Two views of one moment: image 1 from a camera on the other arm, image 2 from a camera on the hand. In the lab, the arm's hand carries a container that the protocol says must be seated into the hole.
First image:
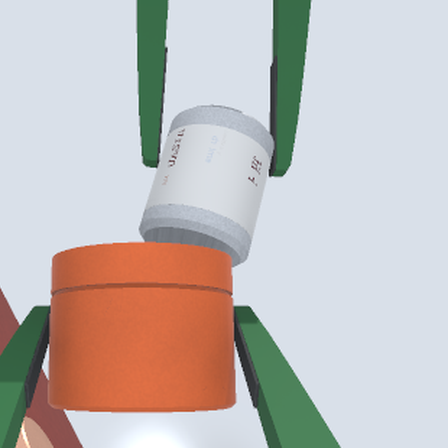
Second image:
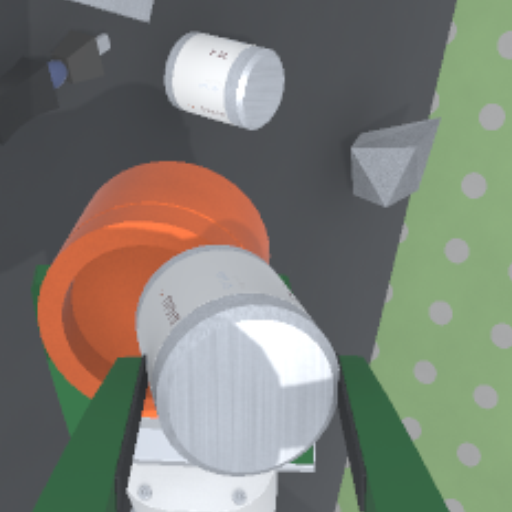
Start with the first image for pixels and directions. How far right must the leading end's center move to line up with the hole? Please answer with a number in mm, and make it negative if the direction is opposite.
-15
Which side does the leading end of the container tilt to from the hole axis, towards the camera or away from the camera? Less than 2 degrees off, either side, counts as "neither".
Towards
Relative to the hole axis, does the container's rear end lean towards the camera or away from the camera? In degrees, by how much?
Away, 9 degrees
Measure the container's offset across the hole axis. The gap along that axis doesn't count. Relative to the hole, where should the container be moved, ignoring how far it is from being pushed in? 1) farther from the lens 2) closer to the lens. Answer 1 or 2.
2
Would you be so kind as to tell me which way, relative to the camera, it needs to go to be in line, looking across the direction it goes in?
Toward the camera
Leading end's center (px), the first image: (191, 249)
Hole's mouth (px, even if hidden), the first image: (141, 261)
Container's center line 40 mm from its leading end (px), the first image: (221, 140)
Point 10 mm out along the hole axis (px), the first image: (141, 228)
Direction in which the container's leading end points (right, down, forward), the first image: [-0.27, 0.91, -0.32]
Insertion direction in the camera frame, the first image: [0.00, 0.98, -0.20]
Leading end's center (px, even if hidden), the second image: (211, 315)
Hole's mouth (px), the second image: (149, 325)
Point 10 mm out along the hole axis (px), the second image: (142, 347)
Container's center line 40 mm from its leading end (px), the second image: (249, 391)
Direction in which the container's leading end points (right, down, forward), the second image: [-0.23, -0.32, 0.92]
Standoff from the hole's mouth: 5 mm
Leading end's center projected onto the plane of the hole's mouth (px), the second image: (214, 305)
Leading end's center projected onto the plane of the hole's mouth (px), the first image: (191, 264)
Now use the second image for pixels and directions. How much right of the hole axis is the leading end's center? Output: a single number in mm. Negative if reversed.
+13
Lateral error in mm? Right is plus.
13 mm
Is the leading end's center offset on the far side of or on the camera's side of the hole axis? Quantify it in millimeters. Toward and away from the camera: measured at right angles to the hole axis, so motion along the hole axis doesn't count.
Camera's side, 10 mm
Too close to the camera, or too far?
Too close.
